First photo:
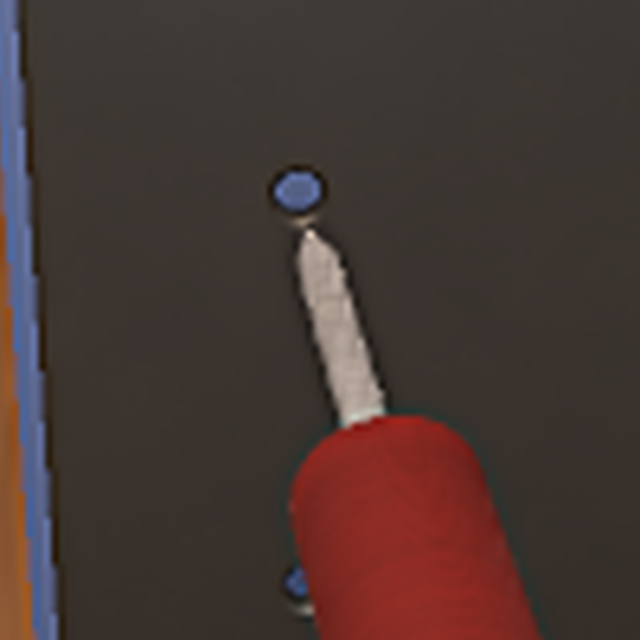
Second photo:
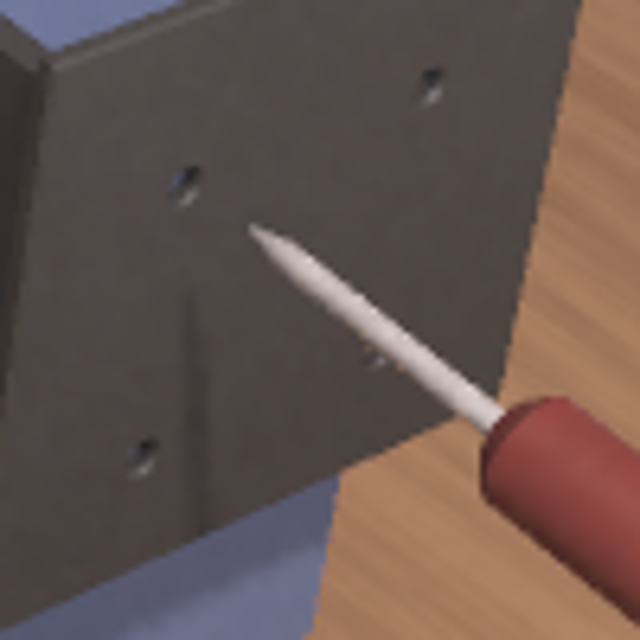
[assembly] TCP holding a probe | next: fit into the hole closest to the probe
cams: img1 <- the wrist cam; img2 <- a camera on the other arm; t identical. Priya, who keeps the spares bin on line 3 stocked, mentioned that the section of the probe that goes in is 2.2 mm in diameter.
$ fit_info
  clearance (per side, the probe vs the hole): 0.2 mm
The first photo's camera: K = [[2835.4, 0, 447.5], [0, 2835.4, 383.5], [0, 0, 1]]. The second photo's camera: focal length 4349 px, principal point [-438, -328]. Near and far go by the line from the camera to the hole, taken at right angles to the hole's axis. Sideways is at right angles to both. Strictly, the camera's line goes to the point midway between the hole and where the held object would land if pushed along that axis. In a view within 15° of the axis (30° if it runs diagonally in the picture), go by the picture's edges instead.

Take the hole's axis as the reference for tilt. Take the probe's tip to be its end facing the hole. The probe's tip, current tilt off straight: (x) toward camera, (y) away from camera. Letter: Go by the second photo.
x
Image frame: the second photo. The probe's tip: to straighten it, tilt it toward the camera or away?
Away, by 8°.
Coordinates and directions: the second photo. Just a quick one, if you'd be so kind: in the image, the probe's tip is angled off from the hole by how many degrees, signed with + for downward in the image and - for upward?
-2°
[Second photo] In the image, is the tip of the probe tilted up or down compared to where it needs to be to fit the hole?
up
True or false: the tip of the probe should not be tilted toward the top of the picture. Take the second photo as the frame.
True
